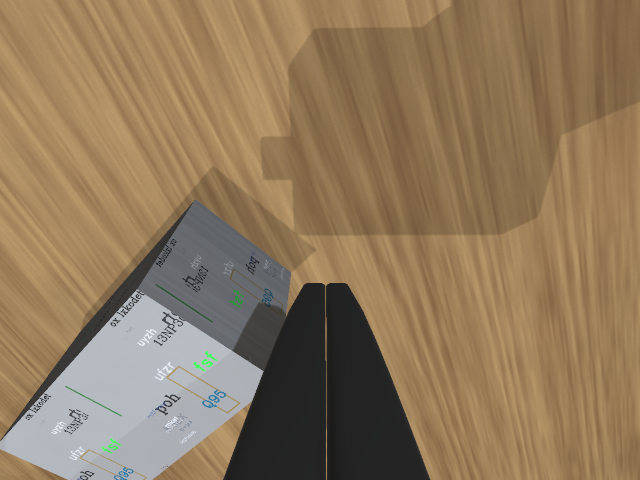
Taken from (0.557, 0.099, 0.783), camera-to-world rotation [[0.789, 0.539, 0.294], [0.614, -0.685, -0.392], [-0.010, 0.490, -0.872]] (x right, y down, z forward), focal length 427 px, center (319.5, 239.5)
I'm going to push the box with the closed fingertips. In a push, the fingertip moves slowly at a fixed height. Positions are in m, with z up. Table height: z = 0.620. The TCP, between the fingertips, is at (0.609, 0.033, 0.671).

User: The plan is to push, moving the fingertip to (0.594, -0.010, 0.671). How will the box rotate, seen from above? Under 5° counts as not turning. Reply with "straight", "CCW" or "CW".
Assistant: straight

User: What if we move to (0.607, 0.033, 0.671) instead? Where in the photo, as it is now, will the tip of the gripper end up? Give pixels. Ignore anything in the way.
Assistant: (320, 293)
